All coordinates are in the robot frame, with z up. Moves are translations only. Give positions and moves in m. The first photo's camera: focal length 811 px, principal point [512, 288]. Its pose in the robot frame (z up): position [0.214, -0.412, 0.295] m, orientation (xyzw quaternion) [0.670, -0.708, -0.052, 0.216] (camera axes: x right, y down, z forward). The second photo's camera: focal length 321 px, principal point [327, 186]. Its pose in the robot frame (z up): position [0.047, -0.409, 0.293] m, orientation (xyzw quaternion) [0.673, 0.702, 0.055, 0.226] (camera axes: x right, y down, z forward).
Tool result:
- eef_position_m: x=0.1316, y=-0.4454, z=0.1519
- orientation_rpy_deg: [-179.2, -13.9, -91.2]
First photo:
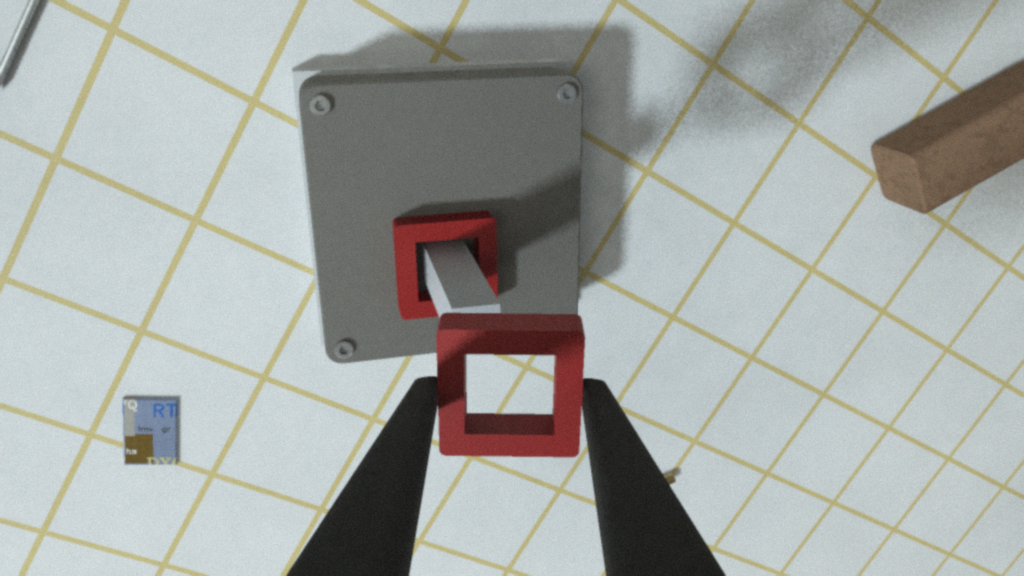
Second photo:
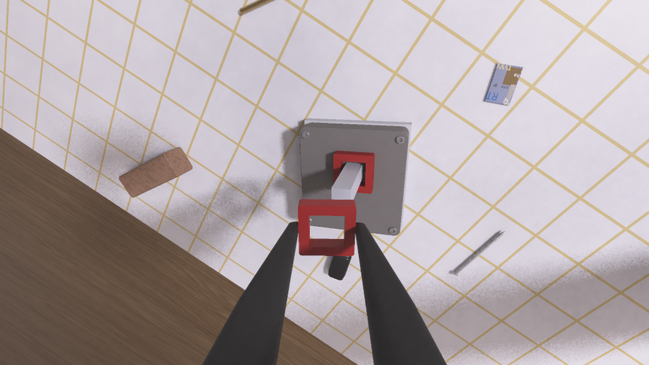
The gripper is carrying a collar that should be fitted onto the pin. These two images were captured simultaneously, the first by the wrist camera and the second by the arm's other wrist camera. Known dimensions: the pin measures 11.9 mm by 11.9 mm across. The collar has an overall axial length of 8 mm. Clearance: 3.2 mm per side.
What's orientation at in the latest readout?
[-179.2, -13.9, -91.2]
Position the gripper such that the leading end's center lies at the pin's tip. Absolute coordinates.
x=0.1294, y=-0.4441, z=0.1226
